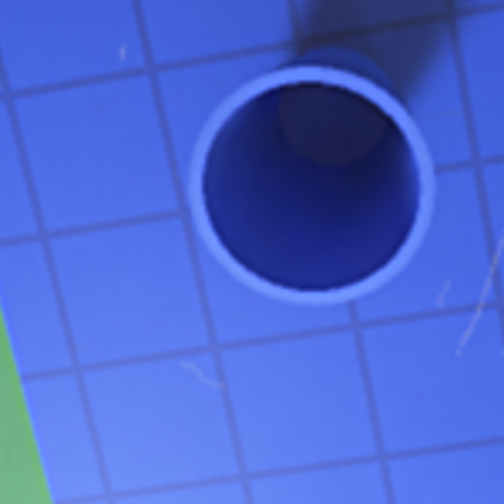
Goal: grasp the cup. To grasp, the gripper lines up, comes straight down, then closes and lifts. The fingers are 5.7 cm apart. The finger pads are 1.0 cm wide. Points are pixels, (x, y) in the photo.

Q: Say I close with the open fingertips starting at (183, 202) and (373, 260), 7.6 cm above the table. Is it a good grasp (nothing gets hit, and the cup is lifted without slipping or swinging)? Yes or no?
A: No
